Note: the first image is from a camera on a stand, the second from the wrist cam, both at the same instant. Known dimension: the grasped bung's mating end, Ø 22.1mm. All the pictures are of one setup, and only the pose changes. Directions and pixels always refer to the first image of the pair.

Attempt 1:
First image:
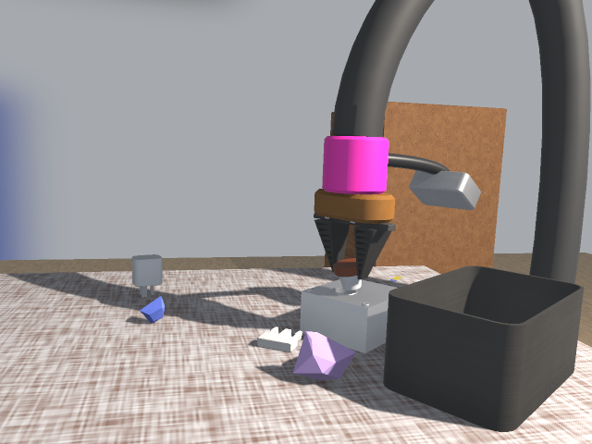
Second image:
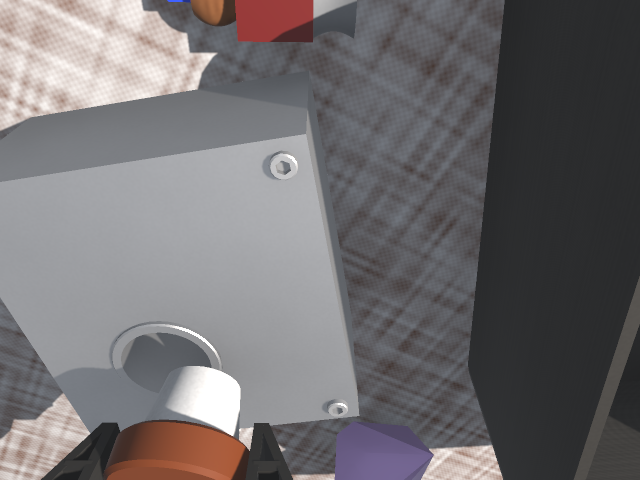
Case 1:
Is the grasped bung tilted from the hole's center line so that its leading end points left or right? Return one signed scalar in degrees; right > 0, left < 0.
11
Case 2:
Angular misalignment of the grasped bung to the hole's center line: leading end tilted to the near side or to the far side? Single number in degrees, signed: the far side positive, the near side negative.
5
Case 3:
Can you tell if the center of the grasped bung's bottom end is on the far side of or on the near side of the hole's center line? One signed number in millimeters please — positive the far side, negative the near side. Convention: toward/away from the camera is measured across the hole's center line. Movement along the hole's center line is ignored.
-8
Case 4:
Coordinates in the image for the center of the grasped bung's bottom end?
(352, 287)
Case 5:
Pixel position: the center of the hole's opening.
(344, 290)
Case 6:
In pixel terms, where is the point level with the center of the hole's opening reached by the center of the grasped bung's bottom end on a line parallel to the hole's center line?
(351, 293)
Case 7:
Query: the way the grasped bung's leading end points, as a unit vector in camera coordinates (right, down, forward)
[0.16, 0.96, 0.21]

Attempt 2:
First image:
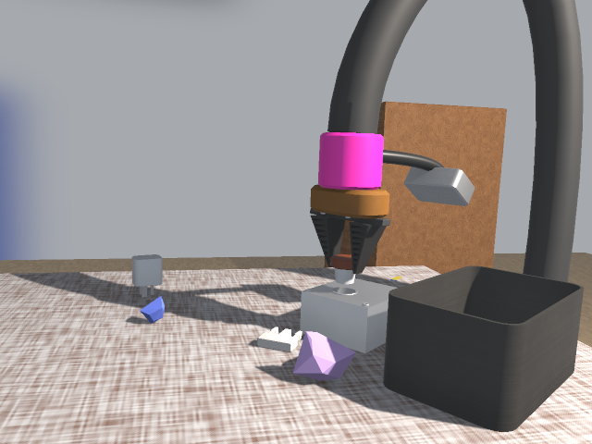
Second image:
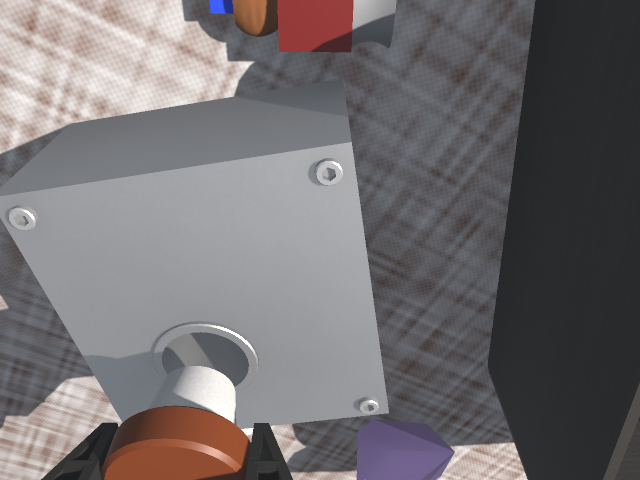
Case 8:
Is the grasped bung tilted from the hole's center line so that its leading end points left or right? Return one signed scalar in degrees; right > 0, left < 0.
0
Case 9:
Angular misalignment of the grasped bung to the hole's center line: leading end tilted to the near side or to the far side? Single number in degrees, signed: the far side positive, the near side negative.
0
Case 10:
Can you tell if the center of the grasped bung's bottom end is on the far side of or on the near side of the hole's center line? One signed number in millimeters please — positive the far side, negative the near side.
0
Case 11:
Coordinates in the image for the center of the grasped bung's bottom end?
(344, 281)
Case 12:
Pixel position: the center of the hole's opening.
(344, 290)
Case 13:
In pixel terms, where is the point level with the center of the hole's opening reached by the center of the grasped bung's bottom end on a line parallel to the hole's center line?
(344, 290)
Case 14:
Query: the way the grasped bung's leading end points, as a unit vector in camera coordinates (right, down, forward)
[-0.04, 0.99, 0.14]

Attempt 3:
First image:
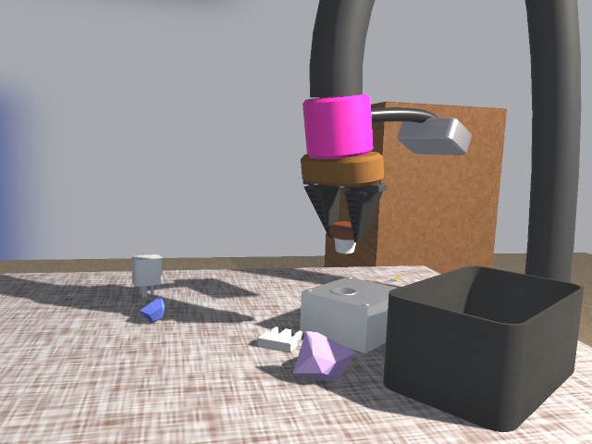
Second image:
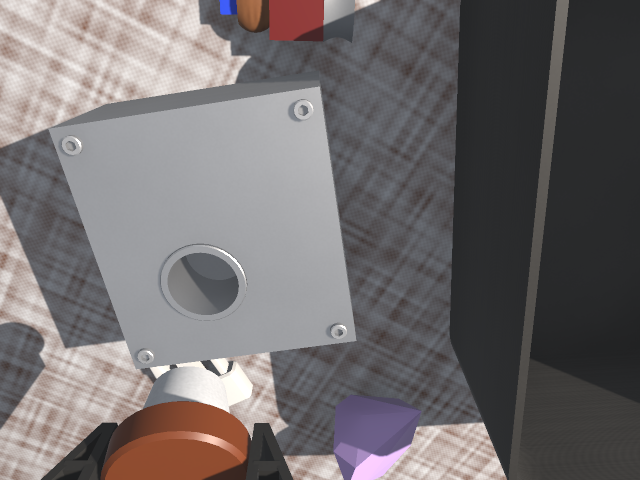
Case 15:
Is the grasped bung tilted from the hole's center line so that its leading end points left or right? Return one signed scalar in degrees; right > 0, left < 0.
-1
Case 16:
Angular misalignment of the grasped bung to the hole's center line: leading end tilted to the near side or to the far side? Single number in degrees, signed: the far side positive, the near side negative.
9
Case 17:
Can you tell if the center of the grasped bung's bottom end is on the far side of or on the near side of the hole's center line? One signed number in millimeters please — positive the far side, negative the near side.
-8
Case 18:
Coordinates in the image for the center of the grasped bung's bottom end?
(344, 250)
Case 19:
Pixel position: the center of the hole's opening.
(344, 290)
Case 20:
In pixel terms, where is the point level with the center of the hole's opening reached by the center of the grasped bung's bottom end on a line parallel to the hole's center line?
(342, 292)
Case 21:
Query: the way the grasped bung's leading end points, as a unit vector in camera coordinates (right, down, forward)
[-0.03, 0.95, 0.30]
